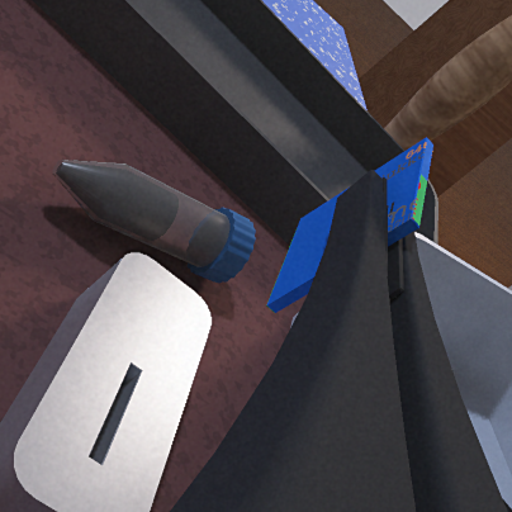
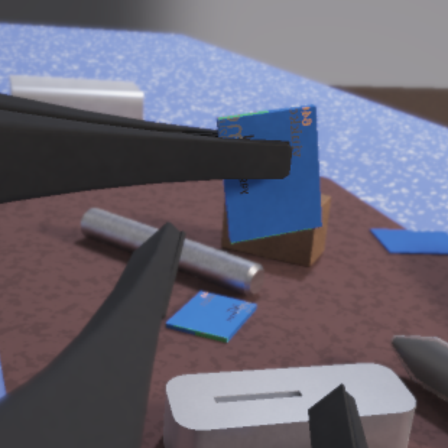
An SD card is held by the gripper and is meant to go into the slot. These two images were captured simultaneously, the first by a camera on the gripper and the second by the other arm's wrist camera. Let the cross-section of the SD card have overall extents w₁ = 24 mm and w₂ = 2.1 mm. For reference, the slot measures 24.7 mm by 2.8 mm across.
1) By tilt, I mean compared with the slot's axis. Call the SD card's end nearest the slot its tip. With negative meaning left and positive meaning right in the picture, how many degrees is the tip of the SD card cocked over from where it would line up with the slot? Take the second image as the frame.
9.7°
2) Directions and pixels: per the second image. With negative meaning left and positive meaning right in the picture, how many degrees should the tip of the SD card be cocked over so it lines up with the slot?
-9.7°
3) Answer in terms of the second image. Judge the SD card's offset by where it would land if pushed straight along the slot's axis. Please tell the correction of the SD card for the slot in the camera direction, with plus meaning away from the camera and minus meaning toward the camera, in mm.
-1 mm
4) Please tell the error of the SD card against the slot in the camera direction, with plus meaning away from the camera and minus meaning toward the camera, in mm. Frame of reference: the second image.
+1 mm
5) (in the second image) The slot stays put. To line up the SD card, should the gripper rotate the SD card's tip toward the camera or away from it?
Rotate the tip 5.9° toward the camera.
